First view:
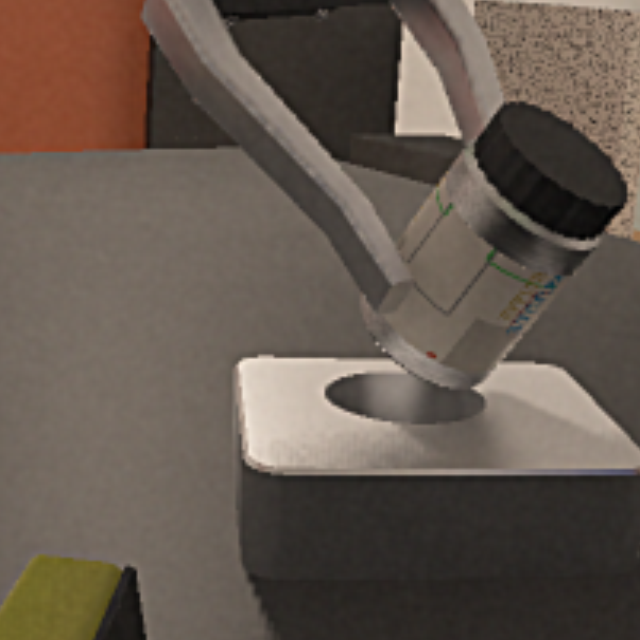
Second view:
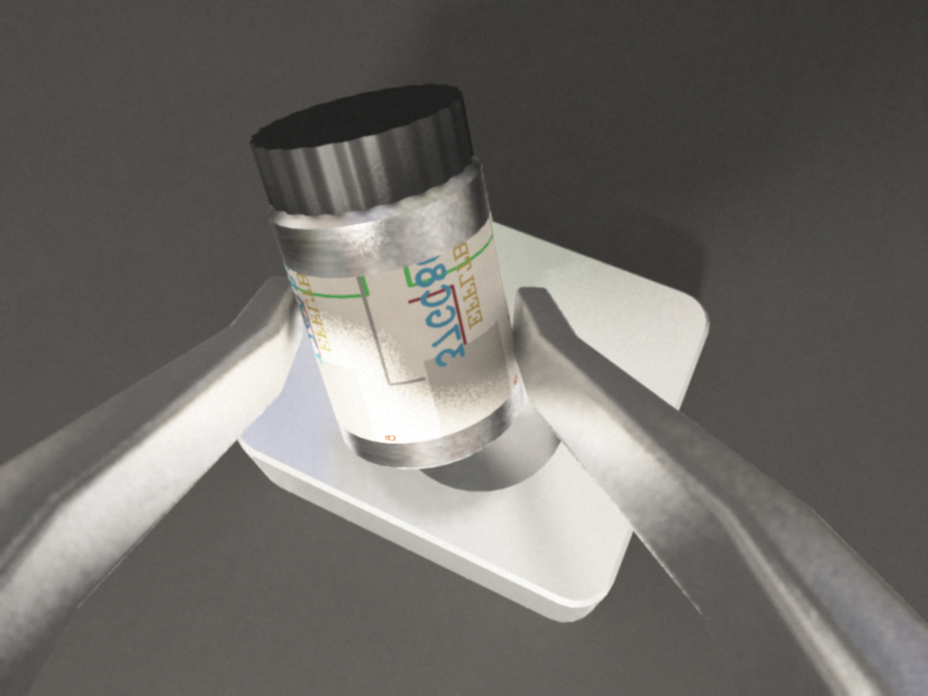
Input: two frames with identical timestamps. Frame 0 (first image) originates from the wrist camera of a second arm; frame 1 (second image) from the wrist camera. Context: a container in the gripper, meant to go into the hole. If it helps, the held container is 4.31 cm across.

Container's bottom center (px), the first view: (423, 335)
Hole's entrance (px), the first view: (405, 396)
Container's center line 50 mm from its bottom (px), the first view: (521, 209)
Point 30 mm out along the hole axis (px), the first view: (413, 291)
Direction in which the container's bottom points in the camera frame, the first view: [-0.52, 0.67, 0.52]
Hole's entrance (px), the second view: (479, 405)
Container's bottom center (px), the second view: (434, 414)
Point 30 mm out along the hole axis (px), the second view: (478, 354)
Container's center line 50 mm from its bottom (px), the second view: (382, 215)
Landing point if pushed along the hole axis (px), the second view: (437, 435)
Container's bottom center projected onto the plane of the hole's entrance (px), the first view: (419, 383)

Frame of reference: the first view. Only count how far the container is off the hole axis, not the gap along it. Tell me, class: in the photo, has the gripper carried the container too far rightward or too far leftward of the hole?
It has carried it too far rightward.

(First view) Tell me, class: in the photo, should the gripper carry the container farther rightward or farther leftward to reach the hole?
It should carry it farther leftward.

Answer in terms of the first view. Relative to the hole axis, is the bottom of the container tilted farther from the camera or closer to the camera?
Farther

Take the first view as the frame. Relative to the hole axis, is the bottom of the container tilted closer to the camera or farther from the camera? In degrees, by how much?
Farther, 22 degrees

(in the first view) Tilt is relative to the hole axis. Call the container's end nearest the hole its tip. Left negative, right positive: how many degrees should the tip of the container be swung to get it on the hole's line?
27°

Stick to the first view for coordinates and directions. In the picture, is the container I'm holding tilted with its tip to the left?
Yes

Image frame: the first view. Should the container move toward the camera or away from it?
toward
